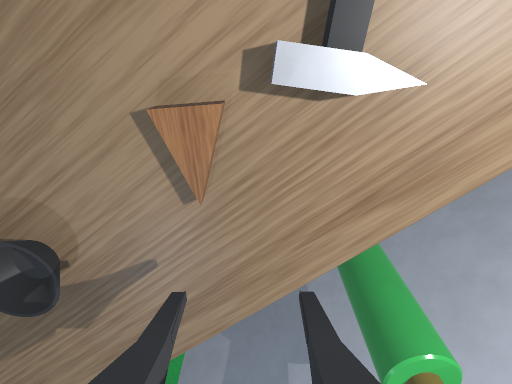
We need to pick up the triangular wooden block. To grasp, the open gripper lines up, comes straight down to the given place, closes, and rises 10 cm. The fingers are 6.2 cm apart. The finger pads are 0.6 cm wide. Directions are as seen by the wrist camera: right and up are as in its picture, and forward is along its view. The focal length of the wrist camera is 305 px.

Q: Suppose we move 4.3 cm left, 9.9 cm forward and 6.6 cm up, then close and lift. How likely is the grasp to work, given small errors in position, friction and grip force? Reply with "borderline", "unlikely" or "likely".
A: likely

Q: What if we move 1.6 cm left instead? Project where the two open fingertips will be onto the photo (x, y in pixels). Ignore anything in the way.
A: (157, 295) and (269, 295)

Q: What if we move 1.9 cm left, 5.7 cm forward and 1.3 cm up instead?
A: (178, 251) and (262, 250)

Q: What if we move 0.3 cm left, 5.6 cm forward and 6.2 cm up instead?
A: (199, 185) and (283, 184)

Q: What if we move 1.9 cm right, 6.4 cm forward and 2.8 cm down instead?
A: (230, 303) and (311, 302)

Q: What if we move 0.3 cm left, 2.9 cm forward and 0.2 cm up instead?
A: (191, 276) and (287, 276)

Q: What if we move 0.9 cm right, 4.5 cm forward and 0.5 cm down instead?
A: (214, 280) and (303, 280)
